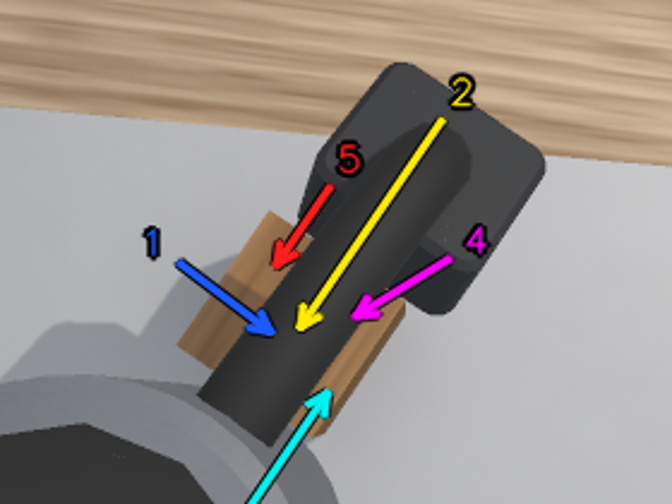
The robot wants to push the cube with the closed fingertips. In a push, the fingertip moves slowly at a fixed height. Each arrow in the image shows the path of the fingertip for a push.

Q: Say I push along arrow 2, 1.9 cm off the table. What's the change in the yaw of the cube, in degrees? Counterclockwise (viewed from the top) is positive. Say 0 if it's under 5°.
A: 0
